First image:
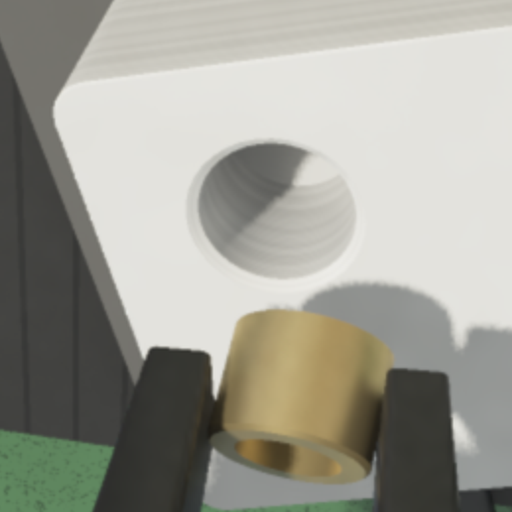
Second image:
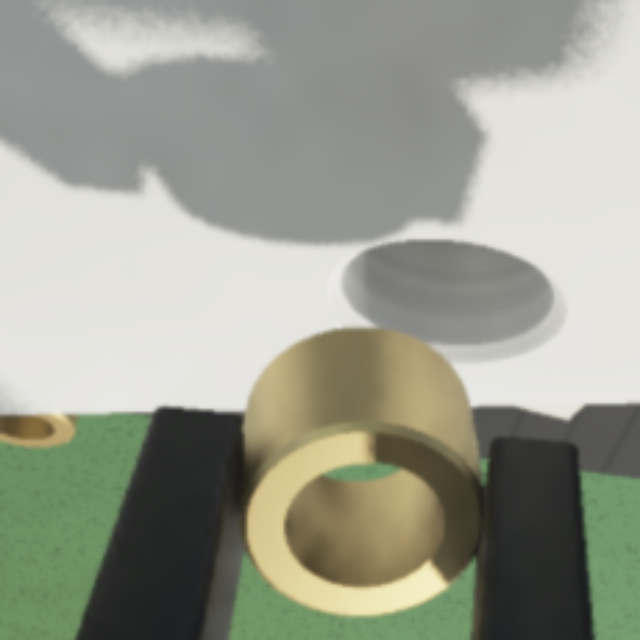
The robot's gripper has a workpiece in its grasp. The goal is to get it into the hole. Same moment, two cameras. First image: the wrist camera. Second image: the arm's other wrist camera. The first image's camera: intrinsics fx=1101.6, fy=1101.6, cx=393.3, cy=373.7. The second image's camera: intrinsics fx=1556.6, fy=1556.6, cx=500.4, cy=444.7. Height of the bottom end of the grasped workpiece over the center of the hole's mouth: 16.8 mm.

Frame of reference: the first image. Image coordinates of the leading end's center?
[314, 345]

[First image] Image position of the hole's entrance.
[276, 219]

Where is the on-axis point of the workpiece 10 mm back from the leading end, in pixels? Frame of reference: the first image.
[296, 421]

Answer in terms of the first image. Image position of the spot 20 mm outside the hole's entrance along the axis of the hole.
[257, 311]

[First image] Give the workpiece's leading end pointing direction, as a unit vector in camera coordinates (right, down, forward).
[0.19, -0.92, 0.35]

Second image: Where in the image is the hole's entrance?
[446, 305]

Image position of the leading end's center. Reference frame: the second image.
[359, 423]

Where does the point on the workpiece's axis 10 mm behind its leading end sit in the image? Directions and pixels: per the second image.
[362, 491]

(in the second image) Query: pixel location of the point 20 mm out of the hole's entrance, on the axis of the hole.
[429, 493]

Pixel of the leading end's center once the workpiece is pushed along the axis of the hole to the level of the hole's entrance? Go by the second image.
[377, 261]

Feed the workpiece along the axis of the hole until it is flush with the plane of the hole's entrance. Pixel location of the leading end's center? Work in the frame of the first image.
[324, 268]

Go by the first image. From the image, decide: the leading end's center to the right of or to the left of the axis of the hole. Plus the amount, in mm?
right, 7 mm

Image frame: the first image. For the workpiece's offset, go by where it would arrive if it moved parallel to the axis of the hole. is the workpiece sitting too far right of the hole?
yes

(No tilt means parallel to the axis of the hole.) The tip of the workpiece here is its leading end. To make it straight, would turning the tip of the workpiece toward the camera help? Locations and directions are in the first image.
No

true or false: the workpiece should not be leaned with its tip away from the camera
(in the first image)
false

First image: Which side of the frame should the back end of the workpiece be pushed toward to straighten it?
Right

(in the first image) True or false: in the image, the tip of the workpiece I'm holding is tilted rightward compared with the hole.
True

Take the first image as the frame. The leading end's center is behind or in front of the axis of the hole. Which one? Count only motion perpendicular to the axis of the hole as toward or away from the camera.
behind

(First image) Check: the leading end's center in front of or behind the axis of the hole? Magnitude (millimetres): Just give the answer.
behind, 6 mm

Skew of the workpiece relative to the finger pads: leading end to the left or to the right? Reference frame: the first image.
right

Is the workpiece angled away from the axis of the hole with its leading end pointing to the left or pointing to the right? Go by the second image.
left

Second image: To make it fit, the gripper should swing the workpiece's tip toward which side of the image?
Right
